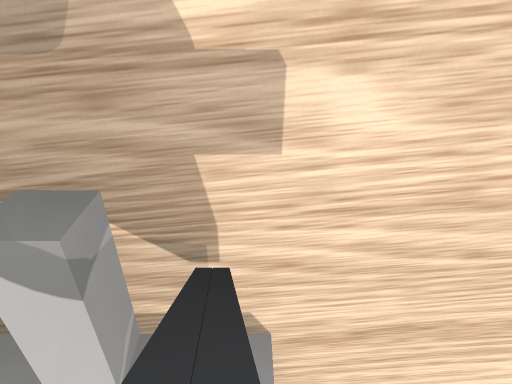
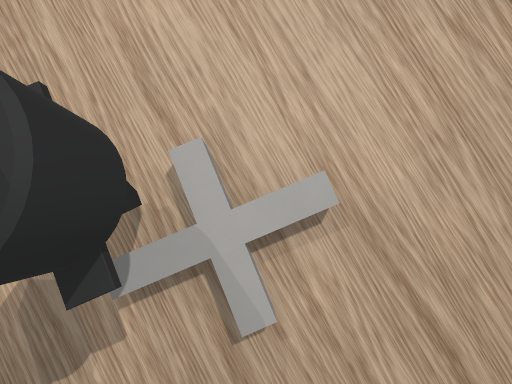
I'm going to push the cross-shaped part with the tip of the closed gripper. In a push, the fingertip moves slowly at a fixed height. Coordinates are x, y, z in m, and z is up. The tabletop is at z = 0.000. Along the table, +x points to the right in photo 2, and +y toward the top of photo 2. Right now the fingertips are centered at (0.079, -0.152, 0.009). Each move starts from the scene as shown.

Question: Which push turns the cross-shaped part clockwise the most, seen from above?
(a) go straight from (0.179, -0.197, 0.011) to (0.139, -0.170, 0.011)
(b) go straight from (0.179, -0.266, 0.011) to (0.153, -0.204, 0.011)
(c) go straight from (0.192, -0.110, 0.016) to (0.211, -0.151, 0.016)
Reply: (c)
